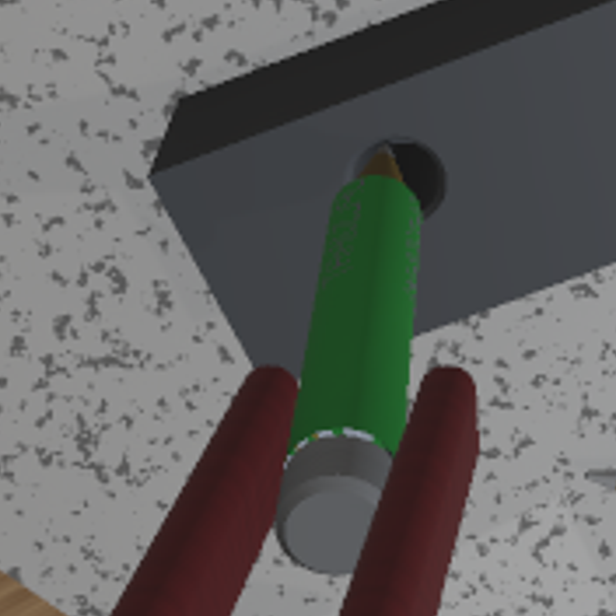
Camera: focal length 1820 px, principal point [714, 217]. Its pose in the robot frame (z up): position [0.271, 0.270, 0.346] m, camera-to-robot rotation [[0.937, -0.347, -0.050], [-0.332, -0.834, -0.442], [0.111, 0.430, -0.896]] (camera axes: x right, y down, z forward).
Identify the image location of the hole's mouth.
[395, 182]
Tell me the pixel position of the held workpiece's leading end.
[384, 148]
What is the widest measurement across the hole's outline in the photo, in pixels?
88 px
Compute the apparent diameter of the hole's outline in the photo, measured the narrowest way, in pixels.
78 px
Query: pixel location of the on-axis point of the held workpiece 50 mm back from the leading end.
[360, 336]
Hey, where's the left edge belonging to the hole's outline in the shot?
[352, 176]
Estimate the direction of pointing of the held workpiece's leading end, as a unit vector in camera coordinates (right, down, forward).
[-0.11, -0.43, 0.90]
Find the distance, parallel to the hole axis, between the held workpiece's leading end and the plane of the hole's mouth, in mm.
1.2 mm
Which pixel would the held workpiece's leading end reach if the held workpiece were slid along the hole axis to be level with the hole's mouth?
[385, 144]
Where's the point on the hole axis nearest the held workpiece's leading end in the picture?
[395, 185]
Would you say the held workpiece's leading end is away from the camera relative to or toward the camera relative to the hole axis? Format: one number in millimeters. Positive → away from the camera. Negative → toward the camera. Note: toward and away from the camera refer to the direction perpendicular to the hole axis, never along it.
-5.1
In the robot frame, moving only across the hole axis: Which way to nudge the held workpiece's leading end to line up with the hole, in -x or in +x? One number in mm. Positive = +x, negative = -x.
-0.9
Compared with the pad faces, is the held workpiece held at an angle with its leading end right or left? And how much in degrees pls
left, 6.4°
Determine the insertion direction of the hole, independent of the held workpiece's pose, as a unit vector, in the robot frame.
[0.00, 0.00, -1.00]
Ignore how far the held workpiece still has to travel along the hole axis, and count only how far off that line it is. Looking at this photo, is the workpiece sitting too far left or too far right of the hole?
It's sitting too far left.
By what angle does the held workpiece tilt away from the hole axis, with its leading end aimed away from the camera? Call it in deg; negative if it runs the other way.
0.0
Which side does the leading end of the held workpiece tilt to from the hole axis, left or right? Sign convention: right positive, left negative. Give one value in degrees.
0.0
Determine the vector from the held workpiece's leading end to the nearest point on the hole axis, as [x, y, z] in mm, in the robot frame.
[-0.9, -5.4, 0.0]
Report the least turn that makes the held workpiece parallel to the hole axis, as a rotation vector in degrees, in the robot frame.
[0, 0, 0]
